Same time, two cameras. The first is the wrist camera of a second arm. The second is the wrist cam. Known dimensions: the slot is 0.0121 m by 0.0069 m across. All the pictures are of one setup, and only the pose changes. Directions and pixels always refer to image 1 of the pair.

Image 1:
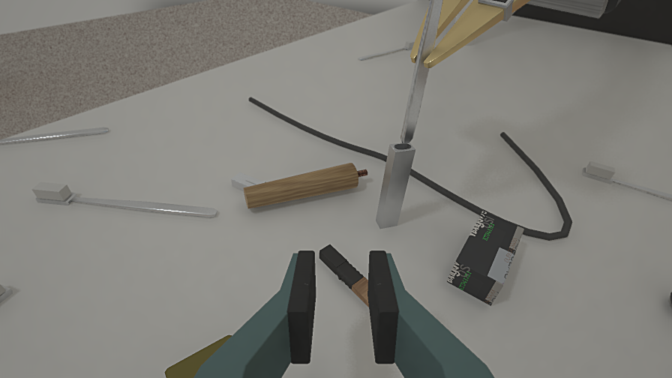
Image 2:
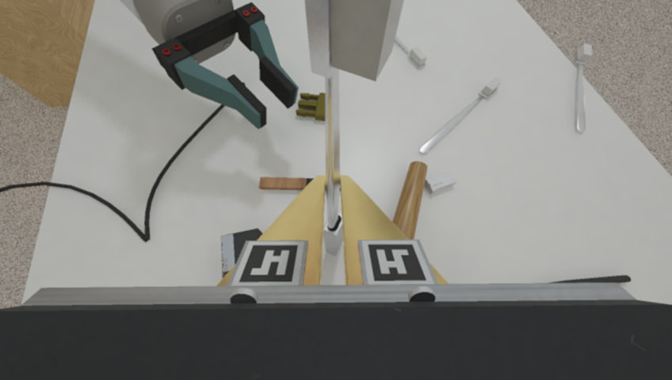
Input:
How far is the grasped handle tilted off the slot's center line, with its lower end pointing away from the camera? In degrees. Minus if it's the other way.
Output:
0.0
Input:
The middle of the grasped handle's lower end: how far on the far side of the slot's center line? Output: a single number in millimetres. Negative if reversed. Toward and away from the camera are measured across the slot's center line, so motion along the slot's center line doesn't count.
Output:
0.5
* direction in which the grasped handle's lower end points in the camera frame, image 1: [-0.06, 0.78, 0.63]
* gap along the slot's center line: 3.2 mm

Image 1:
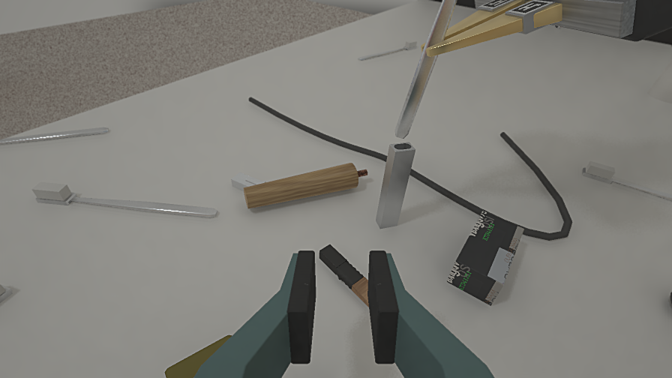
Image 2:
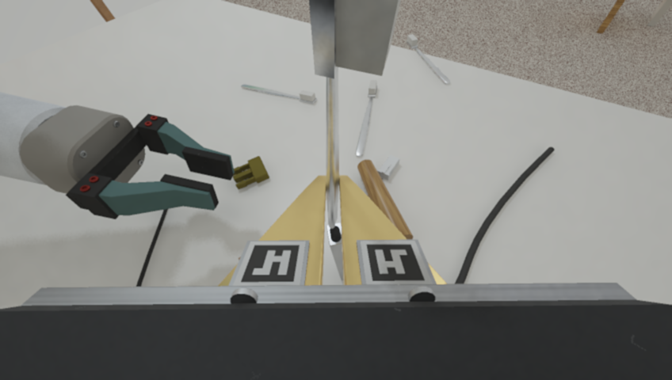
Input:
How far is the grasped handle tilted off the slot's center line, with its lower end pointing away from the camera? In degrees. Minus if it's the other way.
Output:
-11.2
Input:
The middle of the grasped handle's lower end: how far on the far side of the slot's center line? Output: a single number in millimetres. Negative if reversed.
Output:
-1.9
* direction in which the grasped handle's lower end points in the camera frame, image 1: [-0.25, 0.84, 0.49]
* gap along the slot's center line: 7.6 mm

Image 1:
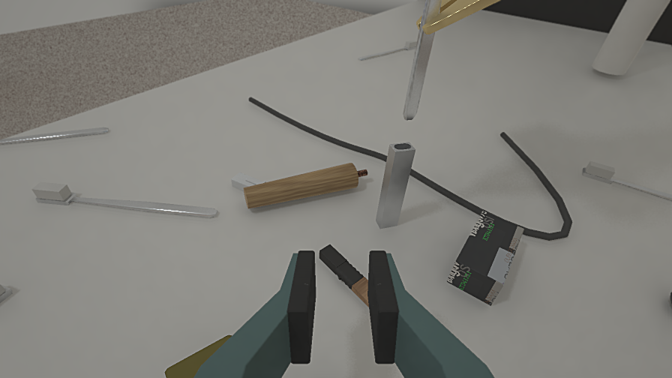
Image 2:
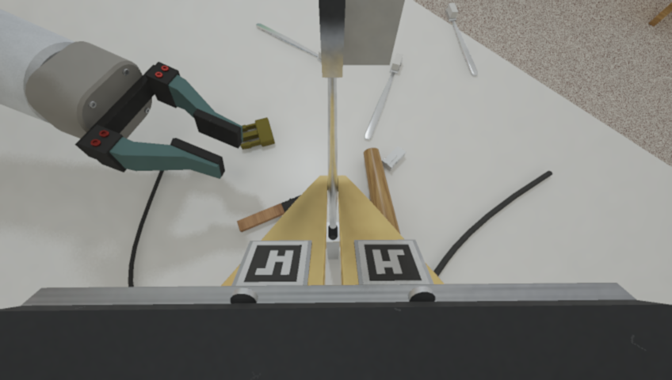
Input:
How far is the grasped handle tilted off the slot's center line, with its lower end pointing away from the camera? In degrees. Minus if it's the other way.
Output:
0.0
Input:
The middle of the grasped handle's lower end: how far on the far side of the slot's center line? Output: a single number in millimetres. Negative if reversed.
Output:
0.0
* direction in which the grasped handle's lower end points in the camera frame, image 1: [-0.06, 0.78, 0.63]
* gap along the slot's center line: 20.4 mm

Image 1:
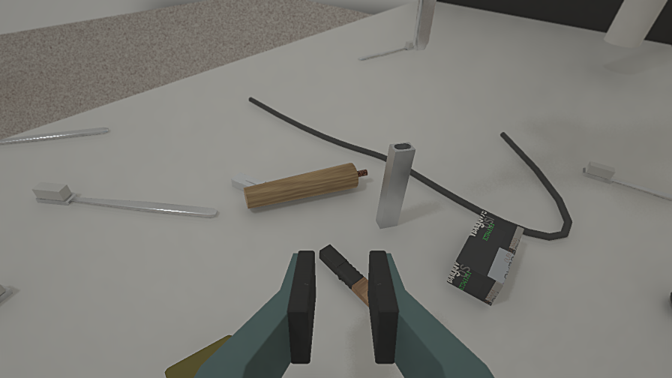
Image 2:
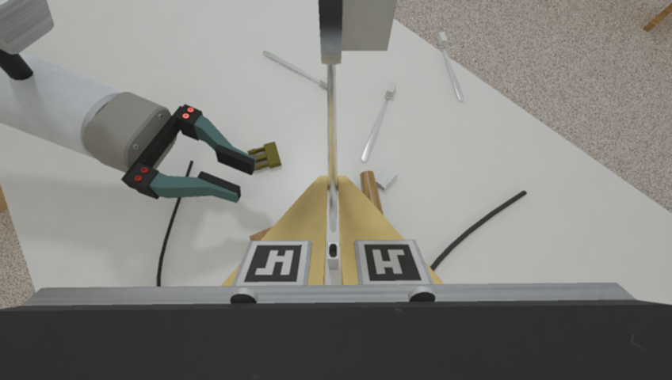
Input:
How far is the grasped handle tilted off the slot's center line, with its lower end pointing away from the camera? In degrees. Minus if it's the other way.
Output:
1.8
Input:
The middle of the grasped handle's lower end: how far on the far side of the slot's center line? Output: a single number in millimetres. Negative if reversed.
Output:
-1.0
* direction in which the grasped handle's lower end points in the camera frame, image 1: [-0.01, 0.77, 0.64]
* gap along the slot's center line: 63.1 mm

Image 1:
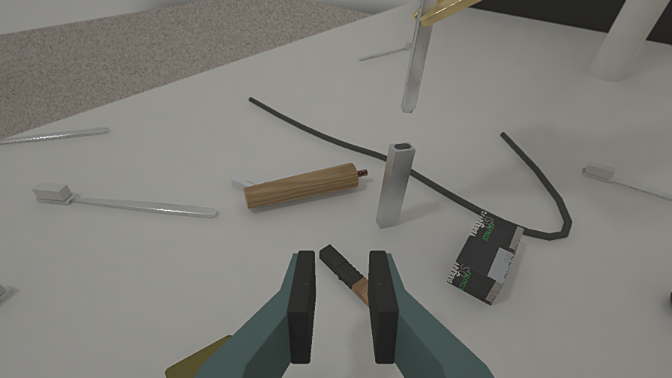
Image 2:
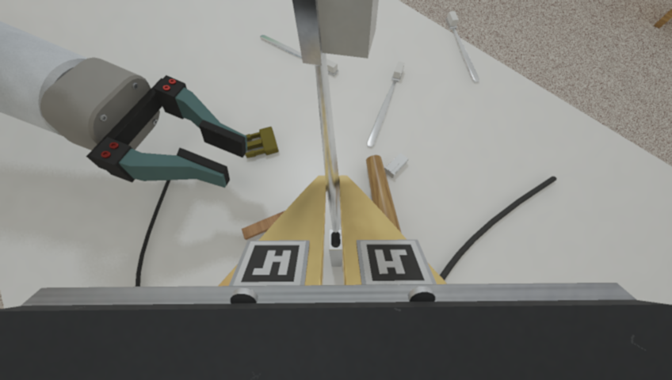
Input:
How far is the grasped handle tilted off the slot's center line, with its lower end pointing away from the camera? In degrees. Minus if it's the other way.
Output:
2.1
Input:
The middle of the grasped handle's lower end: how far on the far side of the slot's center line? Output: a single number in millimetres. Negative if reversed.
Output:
0.3
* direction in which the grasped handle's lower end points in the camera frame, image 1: [-0.04, 0.76, 0.65]
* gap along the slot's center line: 24.7 mm
